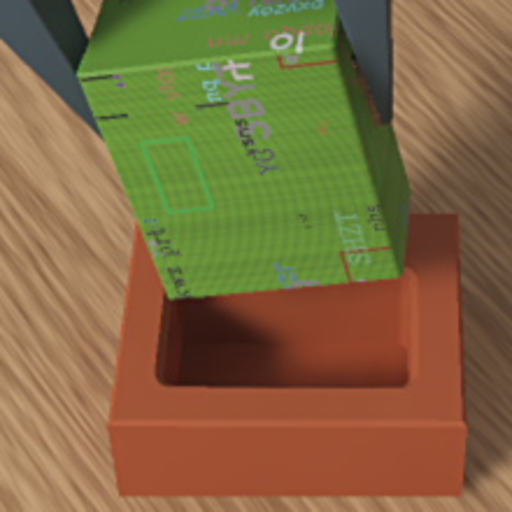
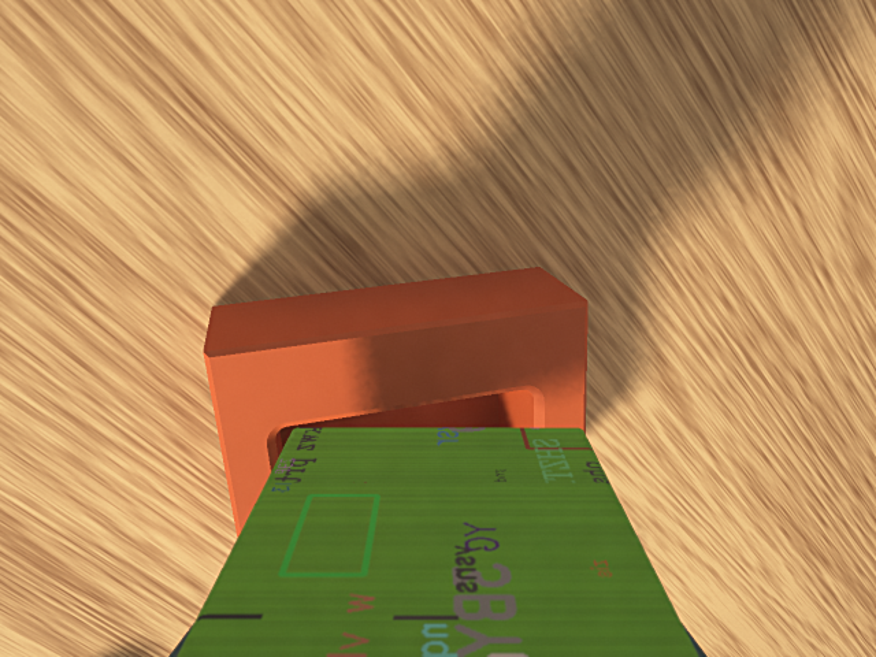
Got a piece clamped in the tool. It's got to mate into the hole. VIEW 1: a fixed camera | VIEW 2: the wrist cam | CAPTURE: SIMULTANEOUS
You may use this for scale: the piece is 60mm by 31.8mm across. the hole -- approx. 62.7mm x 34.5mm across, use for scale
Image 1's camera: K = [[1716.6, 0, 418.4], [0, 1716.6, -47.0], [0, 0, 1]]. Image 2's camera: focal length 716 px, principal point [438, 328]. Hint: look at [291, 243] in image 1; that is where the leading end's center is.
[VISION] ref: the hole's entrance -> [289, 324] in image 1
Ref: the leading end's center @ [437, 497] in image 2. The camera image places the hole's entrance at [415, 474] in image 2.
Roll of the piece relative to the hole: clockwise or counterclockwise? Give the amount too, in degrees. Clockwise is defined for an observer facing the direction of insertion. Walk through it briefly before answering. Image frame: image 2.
Across its leading end, its midline runs from [298, 497] to [577, 497]
Matched to the hole, that would run from [299, 505] to [577, 488]
So it's rolled about 4° clockwise
Answer: 4 degrees clockwise
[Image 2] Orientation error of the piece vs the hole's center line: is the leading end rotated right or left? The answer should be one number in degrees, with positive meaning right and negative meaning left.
11
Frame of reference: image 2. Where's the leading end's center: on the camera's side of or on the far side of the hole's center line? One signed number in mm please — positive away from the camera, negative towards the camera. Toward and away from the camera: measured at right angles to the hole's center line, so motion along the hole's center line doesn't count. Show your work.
Image 2: leading end at [437, 497], hole at [415, 474]
Image 1: leading end at [291, 243], hole at [289, 324]
Let g be the gap along the axis, d the offset away from image 2's camera, and s the offset to the right in image 2
s ≈ 2.9 mm
In image 2 it looks 6.1 mm out along the axis: 0.55 g + 0.84 d - 0.01 s = 6.1
In image 1 it looks 20.0 mm out along the axis: 0.59 g - 0.79 d + 0.15 s = 20.0
Solving: g = 22.9 mm, d = -7.7 mm
Answer: -7.7
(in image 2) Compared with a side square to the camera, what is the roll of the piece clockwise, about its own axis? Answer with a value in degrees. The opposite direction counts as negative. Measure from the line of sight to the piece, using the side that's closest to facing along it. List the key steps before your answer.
Across its leading end, its midline runs from [298, 497] to [577, 497]
Square to the camera, that would run from [298, 497] to [577, 497]
So it's rolled about 0°
Answer: 0
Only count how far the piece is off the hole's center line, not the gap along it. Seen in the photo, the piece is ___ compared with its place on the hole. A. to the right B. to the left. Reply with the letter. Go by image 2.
A
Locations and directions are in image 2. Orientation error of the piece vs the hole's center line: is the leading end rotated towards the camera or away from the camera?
away
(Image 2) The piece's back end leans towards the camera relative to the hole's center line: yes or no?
yes
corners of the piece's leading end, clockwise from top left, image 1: [191, 212], [408, 190], [400, 277], [171, 299]
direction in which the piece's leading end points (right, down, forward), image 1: [0.20, 0.80, 0.57]
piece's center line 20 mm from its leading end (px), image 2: [437, 549]
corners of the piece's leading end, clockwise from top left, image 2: [295, 429], [580, 429], [573, 561], [302, 561]
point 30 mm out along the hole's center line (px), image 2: [444, 550]
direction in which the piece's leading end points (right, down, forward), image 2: [0.00, -0.25, 0.97]
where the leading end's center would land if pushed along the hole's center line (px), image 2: [416, 445]
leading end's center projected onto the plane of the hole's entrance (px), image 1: [293, 299]
